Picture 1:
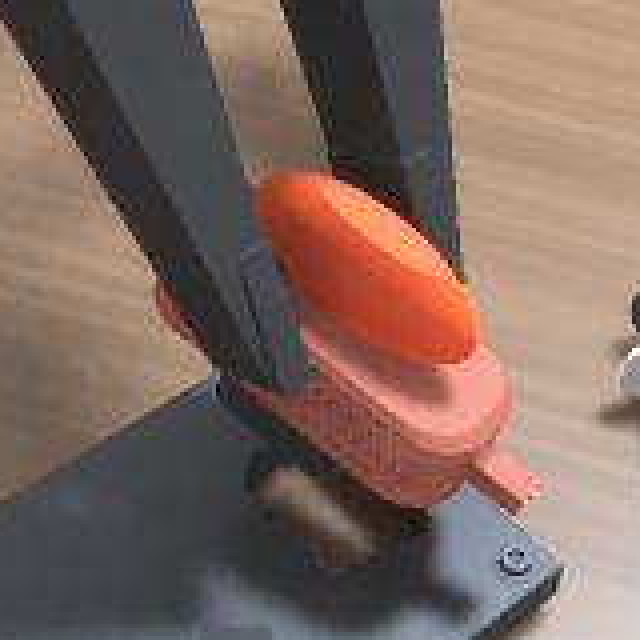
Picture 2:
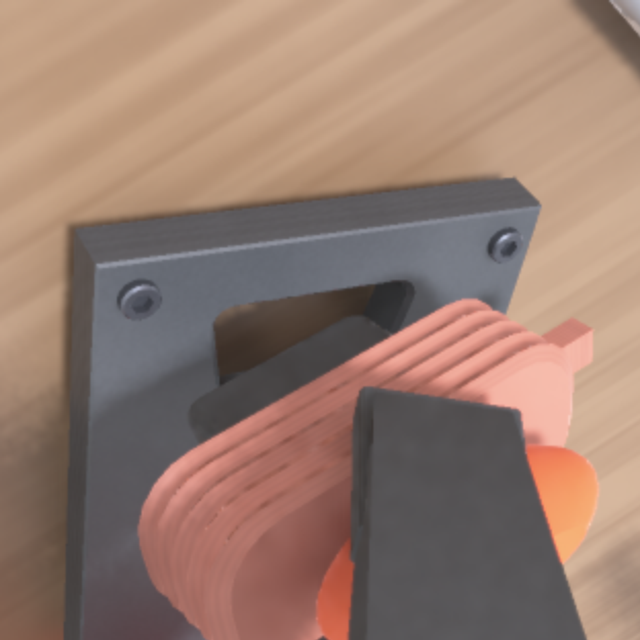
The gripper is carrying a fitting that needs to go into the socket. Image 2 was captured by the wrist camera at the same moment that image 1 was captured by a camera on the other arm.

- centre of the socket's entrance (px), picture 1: [328, 492]
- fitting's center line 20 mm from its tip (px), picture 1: [333, 335]
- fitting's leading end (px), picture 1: [296, 413]
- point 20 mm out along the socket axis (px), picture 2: [374, 442]
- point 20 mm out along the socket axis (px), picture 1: [332, 416]
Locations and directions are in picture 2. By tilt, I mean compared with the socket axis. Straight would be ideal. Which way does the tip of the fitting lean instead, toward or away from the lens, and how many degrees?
Away from the lens, 4°
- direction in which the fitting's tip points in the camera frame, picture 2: [-0.65, -0.49, 0.58]
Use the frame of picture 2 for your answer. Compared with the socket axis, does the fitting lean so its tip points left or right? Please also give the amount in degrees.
14 degrees left
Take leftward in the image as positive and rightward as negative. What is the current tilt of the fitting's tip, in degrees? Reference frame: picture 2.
14°
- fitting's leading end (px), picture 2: [283, 406]
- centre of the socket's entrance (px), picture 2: [309, 349]
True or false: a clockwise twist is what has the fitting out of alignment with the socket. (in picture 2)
False
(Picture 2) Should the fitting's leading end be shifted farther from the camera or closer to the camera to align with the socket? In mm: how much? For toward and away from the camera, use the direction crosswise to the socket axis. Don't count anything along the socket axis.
5.8 mm farther
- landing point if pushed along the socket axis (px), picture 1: [295, 454]
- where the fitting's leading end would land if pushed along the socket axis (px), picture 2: [250, 355]
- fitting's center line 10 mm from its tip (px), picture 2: [329, 441]
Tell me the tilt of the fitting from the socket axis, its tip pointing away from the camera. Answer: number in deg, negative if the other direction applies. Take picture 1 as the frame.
0
